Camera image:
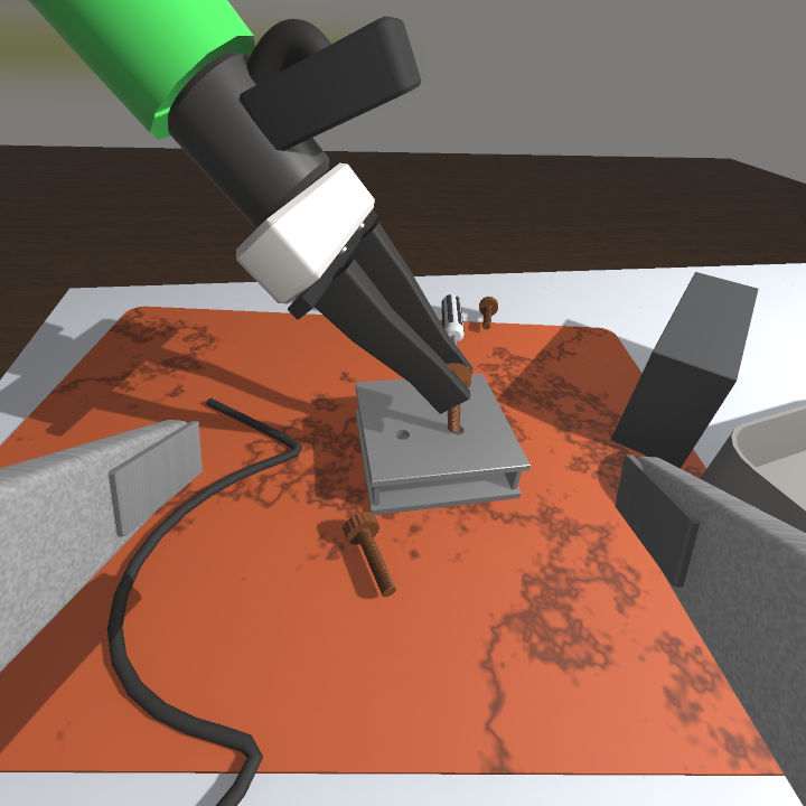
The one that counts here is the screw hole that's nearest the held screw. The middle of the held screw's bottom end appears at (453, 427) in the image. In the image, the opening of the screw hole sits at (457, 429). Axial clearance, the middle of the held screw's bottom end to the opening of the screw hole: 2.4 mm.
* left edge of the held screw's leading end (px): (447, 427)
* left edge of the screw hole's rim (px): (450, 428)
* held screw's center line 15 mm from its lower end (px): (453, 410)
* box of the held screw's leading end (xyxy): [447, 423, 459, 432]
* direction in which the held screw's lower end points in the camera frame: [0.06, 0.73, 0.68]
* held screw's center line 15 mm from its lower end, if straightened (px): (456, 409)
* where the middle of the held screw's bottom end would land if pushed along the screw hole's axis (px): (453, 430)

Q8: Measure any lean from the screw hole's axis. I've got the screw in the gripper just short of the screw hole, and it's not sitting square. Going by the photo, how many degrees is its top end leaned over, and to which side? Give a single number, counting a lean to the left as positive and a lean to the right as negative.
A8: 6°

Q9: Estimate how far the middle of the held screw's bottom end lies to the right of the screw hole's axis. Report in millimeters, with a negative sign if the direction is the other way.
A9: -2.3

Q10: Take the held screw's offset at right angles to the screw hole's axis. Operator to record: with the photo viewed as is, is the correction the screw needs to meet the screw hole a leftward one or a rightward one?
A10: Rightward
